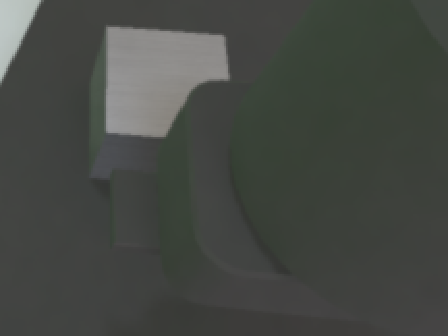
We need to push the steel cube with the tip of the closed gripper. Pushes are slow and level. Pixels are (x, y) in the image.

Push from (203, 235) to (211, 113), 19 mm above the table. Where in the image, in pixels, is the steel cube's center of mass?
(154, 109)

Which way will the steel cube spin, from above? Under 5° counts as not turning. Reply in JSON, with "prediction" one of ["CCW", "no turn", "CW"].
{"prediction": "CCW"}
